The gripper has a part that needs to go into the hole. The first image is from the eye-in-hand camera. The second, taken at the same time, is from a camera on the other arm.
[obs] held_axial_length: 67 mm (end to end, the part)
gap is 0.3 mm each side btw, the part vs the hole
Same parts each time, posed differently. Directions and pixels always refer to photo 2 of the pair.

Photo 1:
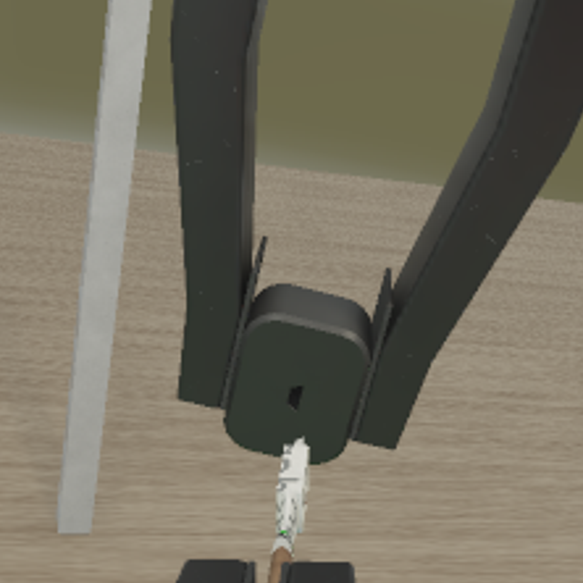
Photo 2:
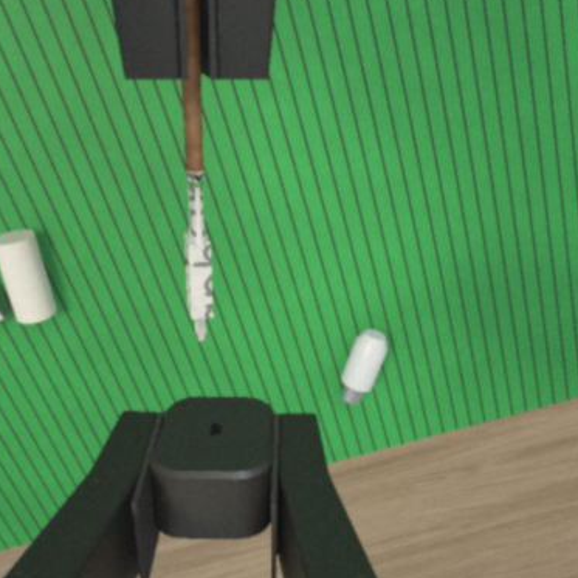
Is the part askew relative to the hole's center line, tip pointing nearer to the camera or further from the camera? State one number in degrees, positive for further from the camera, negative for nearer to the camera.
0
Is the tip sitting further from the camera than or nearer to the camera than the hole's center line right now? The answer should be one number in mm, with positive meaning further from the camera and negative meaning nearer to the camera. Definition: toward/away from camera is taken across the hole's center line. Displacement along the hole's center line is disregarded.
-2.6
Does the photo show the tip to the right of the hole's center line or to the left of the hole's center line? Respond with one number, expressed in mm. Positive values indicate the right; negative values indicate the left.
-2.5
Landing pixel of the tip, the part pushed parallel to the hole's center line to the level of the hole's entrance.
(204, 435)
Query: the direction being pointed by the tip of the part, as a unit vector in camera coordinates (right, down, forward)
[-0.02, 0.93, 0.38]
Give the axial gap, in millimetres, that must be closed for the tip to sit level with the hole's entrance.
23.6 mm

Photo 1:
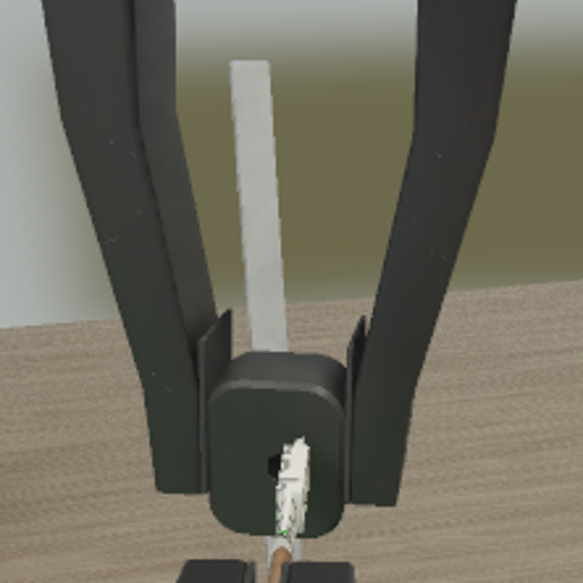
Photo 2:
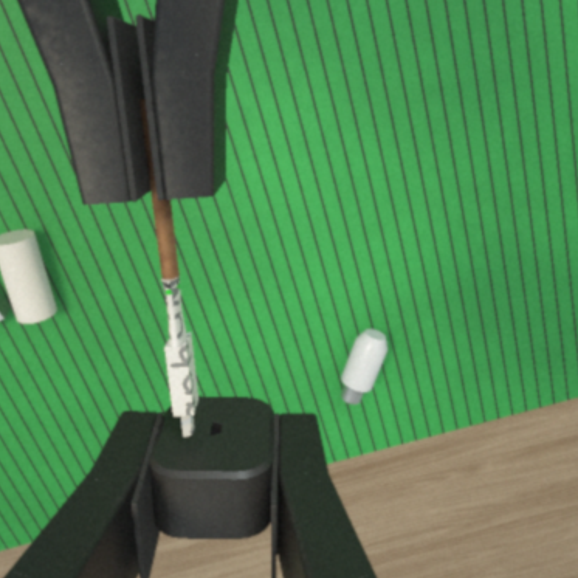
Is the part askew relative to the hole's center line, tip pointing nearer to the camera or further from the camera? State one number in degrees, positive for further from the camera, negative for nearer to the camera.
-6
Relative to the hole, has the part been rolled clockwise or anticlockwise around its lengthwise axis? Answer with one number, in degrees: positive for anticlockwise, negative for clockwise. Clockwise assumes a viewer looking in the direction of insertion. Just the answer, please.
0
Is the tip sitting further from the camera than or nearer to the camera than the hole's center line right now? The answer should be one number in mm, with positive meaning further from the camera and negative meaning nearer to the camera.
-4.6
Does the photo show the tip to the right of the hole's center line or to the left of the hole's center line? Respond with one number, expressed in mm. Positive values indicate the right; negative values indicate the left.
-5.7
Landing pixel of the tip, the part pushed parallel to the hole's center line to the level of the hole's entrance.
(189, 442)
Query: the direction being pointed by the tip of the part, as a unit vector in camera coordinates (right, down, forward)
[0.06, 0.95, 0.29]
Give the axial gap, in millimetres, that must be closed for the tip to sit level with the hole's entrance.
2.6 mm

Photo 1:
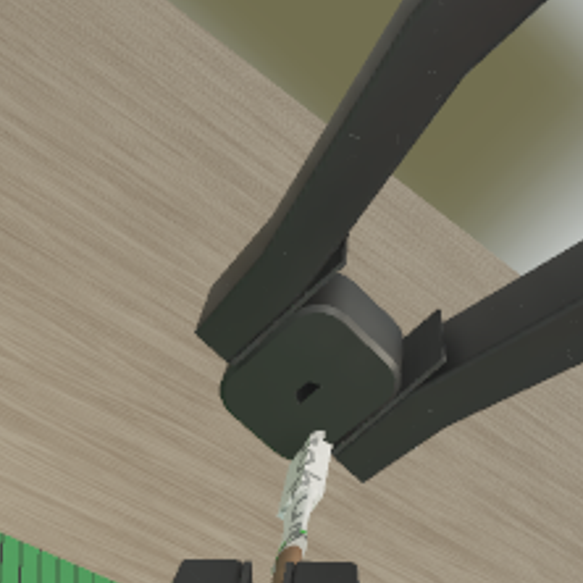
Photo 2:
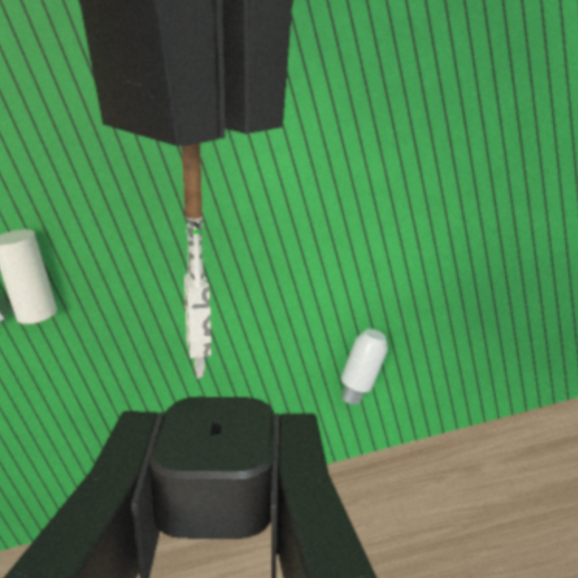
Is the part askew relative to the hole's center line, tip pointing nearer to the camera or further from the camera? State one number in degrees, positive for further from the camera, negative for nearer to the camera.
0
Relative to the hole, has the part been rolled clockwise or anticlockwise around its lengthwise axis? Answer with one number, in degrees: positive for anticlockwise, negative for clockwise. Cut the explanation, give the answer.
14
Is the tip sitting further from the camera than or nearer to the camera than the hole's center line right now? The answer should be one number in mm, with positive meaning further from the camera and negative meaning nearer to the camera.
-1.1
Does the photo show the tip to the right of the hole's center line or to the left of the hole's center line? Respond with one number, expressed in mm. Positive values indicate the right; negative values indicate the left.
-3.1
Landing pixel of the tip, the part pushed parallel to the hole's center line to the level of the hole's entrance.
(202, 432)
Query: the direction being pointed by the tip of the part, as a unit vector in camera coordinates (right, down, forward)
[-0.02, 0.93, 0.38]
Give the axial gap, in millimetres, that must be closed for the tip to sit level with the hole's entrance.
14.6 mm

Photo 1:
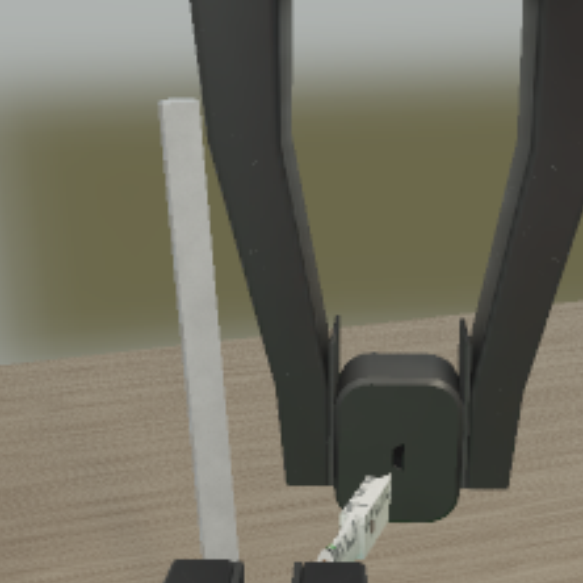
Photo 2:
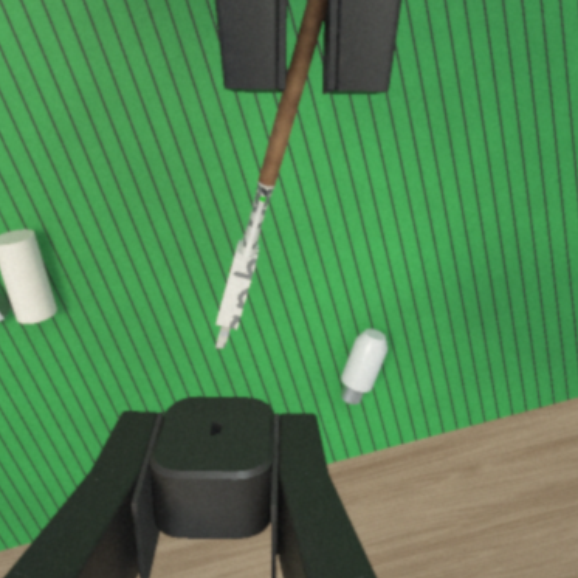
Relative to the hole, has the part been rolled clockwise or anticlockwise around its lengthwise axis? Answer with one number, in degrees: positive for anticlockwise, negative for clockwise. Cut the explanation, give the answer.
0
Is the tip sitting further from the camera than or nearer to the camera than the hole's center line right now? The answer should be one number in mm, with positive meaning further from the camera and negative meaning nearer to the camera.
-5.0
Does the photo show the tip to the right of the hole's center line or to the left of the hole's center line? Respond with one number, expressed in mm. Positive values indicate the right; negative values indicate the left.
1.5
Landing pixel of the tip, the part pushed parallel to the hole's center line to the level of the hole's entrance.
(223, 441)
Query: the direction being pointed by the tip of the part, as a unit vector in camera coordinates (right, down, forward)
[-0.28, 0.89, 0.36]
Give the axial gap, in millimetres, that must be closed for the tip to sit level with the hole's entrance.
23.0 mm

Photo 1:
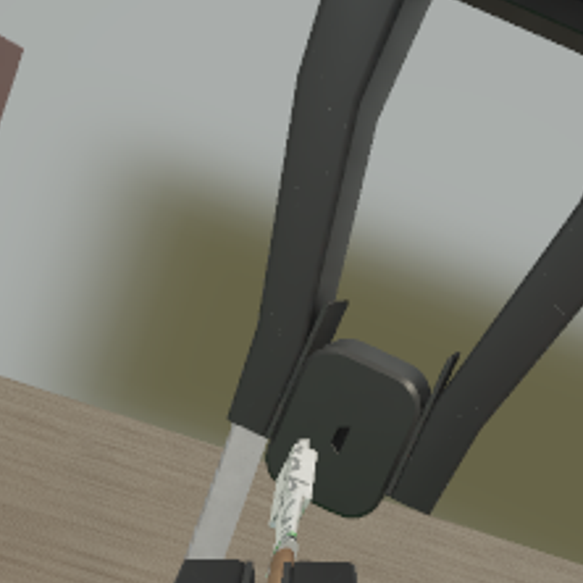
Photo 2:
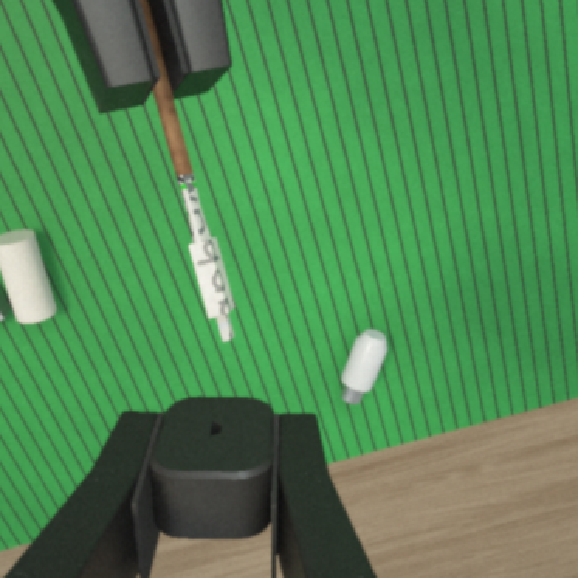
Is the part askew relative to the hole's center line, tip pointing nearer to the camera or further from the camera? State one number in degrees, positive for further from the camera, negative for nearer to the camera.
-15
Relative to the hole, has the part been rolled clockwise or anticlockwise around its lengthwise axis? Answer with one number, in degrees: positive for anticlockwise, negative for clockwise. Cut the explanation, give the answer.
-3
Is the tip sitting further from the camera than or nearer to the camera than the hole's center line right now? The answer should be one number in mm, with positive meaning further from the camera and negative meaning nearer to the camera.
-1.6
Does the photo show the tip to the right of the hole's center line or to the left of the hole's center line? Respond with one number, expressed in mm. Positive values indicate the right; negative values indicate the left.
3.2
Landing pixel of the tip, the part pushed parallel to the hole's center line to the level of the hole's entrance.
(231, 432)
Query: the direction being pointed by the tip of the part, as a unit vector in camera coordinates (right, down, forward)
[0.24, 0.96, 0.14]
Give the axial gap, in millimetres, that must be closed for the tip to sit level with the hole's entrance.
22.5 mm

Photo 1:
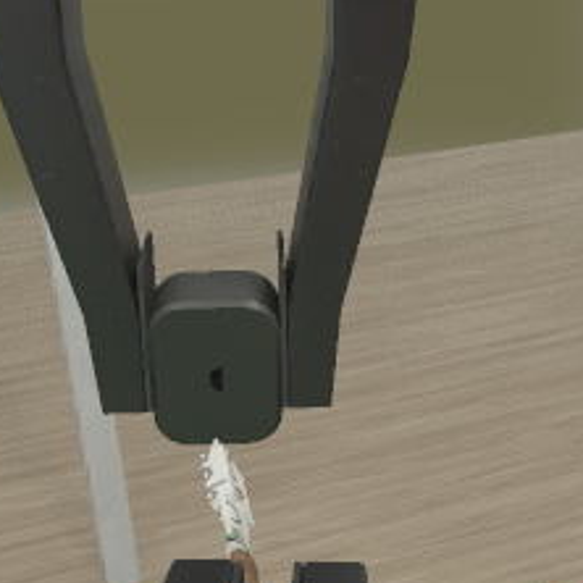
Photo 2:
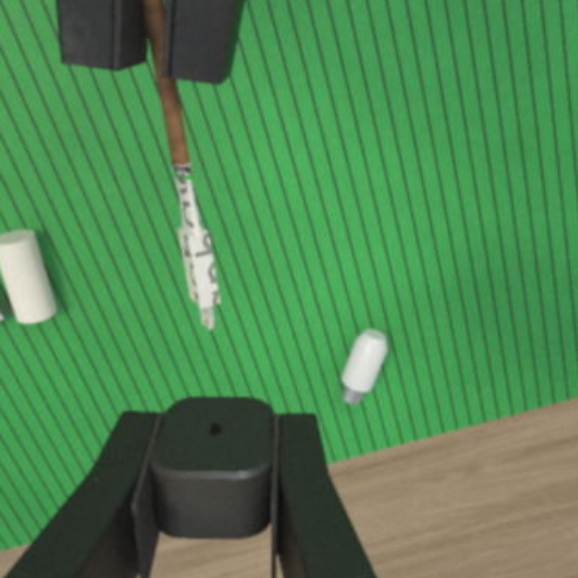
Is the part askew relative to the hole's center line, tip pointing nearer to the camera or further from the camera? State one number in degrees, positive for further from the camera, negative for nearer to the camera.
-1
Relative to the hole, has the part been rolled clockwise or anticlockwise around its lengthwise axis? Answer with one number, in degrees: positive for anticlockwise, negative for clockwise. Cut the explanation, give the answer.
24
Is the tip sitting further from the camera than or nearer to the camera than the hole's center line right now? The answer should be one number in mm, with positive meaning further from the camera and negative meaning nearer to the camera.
1.4
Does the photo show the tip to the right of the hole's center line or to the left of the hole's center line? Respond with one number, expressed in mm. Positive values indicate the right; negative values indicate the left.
-0.8
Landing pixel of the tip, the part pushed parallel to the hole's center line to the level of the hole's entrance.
(212, 425)
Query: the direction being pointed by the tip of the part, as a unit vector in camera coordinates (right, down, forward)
[0.11, 0.92, 0.37]
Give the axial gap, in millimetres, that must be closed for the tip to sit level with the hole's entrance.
24.2 mm
